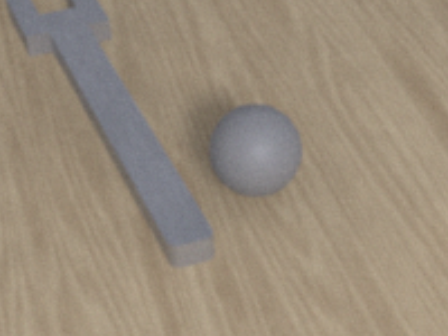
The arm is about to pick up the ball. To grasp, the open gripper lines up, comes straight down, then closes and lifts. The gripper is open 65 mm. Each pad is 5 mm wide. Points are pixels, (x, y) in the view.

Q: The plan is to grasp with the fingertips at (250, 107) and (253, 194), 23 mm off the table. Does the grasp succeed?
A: Yes
